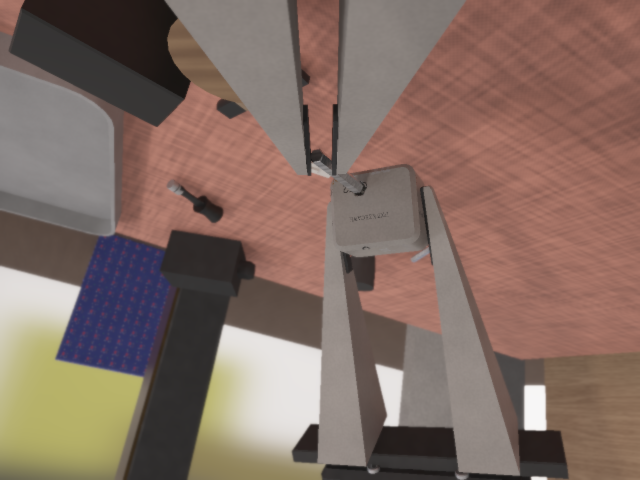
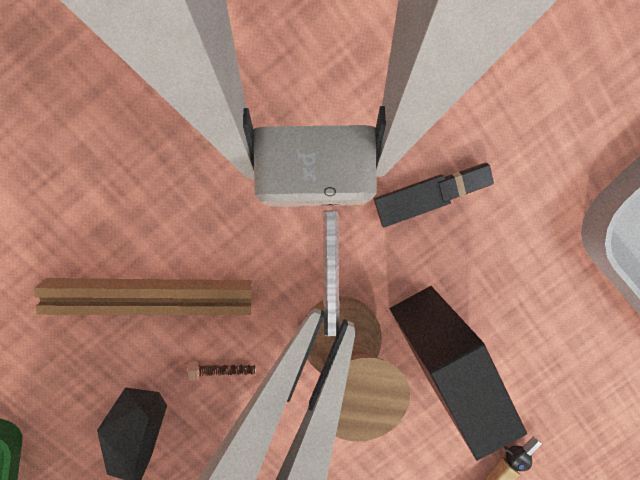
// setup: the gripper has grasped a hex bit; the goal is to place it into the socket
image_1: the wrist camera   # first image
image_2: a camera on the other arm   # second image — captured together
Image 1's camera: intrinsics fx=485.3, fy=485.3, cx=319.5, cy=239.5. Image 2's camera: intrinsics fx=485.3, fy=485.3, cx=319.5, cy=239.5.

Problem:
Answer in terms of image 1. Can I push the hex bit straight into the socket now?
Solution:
Yes. It's lined up and straight, so slide it straight in.
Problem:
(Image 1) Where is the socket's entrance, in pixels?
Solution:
[358, 188]
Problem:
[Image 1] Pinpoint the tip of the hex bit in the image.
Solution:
[357, 187]
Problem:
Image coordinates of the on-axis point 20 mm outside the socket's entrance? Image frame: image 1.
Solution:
[339, 173]
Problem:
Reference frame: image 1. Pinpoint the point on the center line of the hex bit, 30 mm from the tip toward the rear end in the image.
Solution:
[325, 162]
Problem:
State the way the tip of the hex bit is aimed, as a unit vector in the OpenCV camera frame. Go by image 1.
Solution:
[0.39, 0.15, 0.91]
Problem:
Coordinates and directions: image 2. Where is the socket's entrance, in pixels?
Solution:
[330, 204]
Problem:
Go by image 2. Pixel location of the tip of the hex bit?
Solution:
[330, 210]
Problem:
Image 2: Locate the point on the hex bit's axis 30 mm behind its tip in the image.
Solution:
[331, 311]
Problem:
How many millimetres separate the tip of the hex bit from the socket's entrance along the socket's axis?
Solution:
1.8 mm
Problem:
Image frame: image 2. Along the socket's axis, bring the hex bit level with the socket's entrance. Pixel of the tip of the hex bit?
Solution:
[330, 204]
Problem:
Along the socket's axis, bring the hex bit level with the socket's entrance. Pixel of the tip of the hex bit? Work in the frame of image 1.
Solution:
[358, 188]
